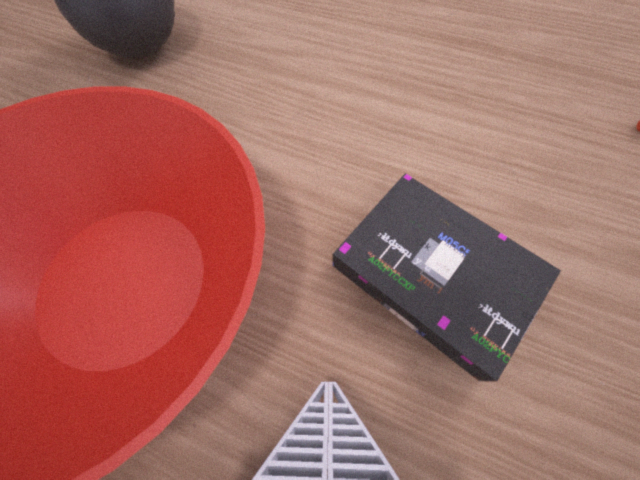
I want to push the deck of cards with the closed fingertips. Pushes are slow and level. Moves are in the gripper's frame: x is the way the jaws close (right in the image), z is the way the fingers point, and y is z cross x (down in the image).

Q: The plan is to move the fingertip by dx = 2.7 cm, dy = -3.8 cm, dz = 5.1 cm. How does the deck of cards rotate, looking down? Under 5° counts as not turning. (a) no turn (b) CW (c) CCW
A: b
